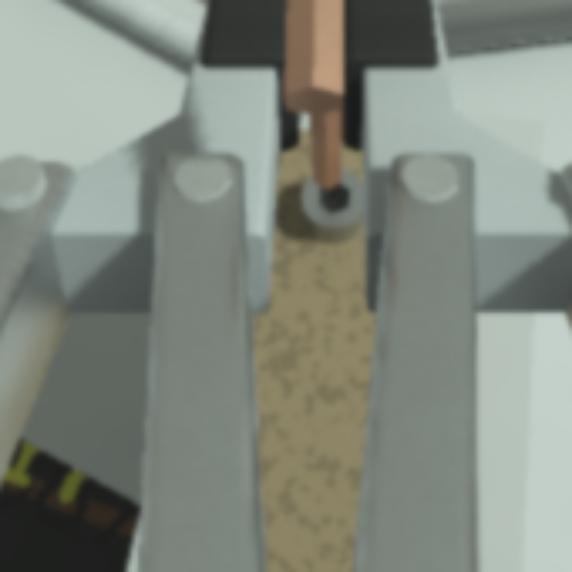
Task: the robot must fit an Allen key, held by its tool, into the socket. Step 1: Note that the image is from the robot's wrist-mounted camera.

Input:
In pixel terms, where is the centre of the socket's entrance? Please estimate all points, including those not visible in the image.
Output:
[333, 197]

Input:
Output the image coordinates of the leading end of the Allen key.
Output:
[327, 174]

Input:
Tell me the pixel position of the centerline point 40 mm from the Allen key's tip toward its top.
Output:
[324, 43]

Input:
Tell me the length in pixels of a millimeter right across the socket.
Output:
6.4

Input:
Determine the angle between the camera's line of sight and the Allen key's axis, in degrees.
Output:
23°

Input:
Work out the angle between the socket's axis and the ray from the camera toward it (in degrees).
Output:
23°

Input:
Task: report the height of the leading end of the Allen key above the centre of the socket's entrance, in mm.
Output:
10.3 mm

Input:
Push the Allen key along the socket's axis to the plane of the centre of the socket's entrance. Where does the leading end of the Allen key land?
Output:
[327, 202]

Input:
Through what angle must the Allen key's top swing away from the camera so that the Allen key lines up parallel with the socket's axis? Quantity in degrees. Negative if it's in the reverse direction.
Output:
1

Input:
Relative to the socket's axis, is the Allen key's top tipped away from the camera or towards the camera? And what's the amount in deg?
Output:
towards, 1°

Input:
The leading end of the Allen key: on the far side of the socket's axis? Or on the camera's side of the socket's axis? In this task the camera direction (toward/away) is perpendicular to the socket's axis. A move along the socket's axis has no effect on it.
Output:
camera's side

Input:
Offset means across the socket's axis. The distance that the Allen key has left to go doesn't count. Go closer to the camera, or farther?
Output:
Farther.

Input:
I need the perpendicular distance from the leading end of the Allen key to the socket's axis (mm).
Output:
1.3 mm
